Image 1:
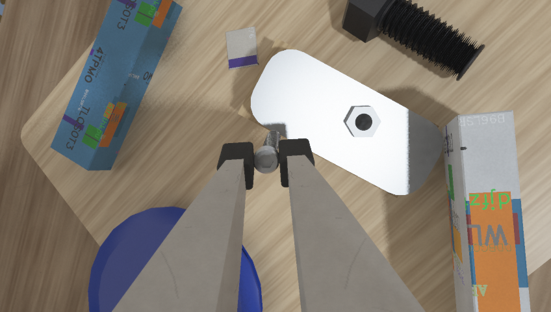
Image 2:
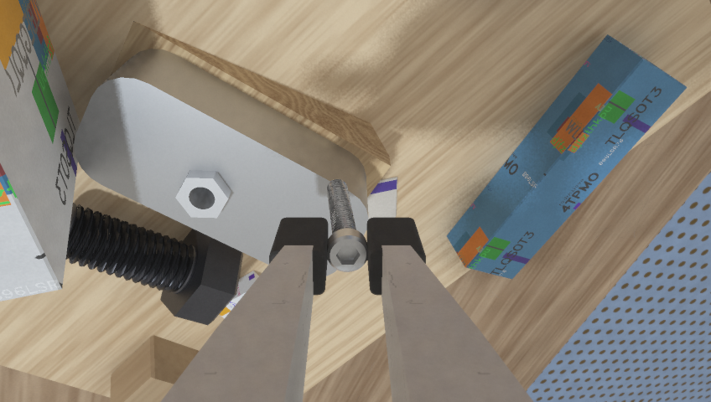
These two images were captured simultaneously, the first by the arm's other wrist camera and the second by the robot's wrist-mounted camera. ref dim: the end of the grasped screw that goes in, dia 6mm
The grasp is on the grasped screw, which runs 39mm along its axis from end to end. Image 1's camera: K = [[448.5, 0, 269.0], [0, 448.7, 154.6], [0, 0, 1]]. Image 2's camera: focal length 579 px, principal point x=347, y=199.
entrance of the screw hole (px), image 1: x=363, y=122
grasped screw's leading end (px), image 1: x=273, y=136
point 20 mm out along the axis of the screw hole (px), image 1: x=374, y=125
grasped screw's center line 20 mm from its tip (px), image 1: x=270, y=148
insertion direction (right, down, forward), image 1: [0.01, -0.14, 0.99]
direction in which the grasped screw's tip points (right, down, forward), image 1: [0.08, -0.26, 0.96]
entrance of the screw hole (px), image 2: x=201, y=198
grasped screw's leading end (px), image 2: x=337, y=188
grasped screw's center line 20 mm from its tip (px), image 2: x=342, y=218
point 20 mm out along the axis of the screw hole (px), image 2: x=184, y=237
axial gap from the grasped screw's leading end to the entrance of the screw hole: 1 mm
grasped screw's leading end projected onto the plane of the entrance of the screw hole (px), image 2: x=337, y=187
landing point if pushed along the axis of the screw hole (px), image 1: x=273, y=136

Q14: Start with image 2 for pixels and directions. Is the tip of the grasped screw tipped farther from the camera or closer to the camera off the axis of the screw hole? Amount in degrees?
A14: 8° farther

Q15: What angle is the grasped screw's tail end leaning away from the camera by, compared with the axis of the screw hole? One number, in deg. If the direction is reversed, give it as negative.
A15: -8

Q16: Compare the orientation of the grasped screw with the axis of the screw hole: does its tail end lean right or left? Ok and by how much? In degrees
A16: 3° right

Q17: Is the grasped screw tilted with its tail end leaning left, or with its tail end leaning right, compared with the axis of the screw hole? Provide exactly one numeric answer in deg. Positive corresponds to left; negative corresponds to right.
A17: -3

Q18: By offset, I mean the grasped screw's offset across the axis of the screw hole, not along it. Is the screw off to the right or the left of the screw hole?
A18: It's off to the right.

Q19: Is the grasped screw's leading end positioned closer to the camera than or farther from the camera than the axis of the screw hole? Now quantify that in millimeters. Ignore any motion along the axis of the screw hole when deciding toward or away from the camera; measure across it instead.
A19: 14 mm closer

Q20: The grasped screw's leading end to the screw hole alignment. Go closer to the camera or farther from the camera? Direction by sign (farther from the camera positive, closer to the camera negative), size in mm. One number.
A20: +14

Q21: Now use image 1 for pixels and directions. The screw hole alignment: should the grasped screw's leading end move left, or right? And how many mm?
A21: 38 mm right
